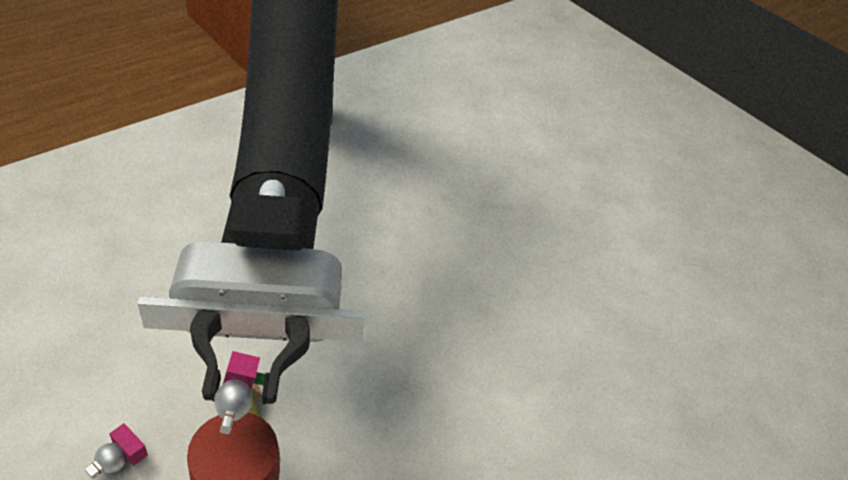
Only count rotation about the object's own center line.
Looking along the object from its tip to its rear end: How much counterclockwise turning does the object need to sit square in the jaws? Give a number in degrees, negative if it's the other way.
13
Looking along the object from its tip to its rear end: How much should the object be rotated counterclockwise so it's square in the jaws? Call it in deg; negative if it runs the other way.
13
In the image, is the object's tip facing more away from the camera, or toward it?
Toward
